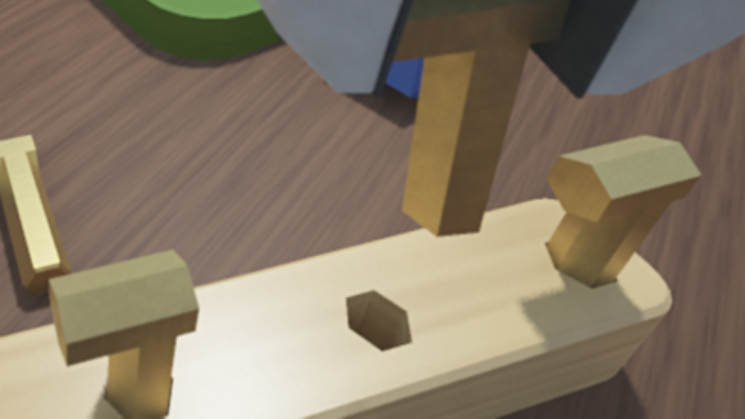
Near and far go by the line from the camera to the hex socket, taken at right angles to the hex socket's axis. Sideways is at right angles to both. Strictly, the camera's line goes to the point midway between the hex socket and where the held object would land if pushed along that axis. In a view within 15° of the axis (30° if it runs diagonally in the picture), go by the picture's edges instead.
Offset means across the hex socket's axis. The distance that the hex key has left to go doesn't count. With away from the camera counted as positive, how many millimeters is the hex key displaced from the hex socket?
-3 mm
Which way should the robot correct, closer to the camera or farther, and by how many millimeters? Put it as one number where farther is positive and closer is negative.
+3 mm
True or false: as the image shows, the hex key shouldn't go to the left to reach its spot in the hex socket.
False
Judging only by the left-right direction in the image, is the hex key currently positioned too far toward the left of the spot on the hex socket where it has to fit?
No
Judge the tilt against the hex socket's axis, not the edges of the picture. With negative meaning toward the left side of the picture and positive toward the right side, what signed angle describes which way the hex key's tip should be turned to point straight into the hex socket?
-7°
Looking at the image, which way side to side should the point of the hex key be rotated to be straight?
Left
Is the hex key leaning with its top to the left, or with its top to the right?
Top to the left
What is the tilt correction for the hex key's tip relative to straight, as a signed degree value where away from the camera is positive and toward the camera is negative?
-9°
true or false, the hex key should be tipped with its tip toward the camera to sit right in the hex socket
true
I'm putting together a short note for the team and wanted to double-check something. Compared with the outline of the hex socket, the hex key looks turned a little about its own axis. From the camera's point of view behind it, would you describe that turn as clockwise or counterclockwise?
Clockwise
